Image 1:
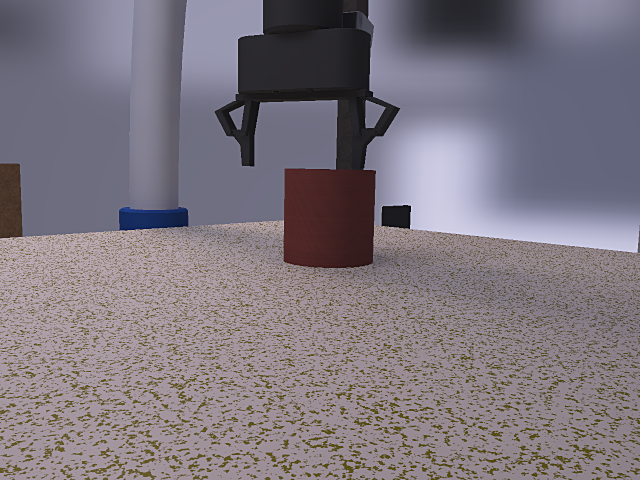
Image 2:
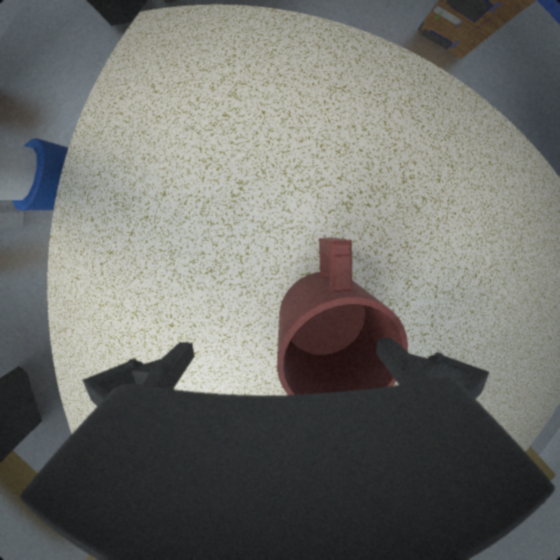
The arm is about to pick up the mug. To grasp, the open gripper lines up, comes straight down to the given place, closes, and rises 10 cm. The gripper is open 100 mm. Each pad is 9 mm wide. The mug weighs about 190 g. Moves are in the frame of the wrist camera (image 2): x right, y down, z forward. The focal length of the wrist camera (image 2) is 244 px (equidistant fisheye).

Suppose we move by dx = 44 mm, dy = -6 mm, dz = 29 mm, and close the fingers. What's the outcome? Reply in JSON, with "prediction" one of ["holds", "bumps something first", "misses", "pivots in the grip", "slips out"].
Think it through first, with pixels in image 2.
Open fingertips: [275, 330] and [417, 322]
Their height above the table: 49 mm
Way in: clear.
The fingers overlap it by 29 mm from their tips.
Width at the pads: 75 mm
Once gripped, the pads press on it head-on.
Weight: about 190 g
Center of mass: [331, 323], 3 mm horizontally from the middle of where it's gripped
The pads can hold that.
Answer: {"prediction": "holds"}

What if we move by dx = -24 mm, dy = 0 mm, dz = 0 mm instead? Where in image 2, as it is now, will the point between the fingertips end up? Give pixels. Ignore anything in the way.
[240, 350]

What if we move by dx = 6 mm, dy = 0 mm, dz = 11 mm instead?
[295, 345]
